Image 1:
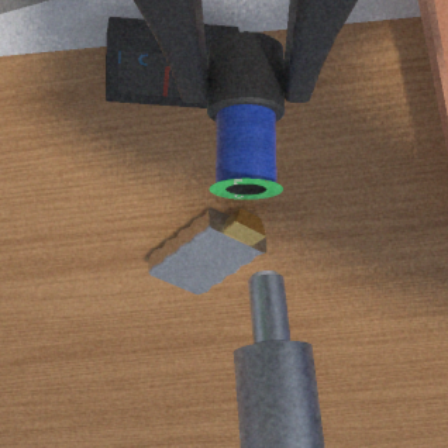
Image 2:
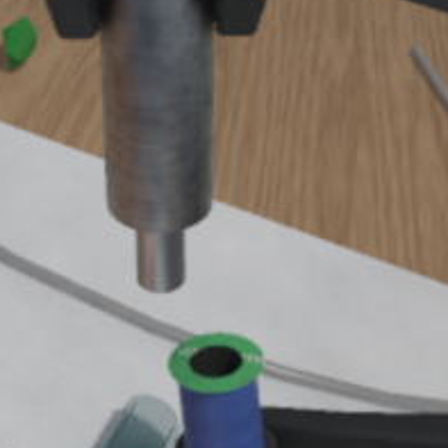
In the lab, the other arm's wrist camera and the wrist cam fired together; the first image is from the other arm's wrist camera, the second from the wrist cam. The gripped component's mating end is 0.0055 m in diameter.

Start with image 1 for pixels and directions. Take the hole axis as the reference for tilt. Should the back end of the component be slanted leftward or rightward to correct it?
It should be slanted leftward.

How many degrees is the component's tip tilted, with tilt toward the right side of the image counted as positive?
-4.9°

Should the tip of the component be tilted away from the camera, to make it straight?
No

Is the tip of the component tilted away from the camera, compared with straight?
Yes

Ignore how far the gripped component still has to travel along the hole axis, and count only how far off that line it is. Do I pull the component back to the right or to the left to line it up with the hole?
left

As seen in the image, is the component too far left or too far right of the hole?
Too far right

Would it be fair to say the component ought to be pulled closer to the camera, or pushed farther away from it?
pulled

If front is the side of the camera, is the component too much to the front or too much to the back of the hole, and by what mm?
Too much to the back, 5 mm.
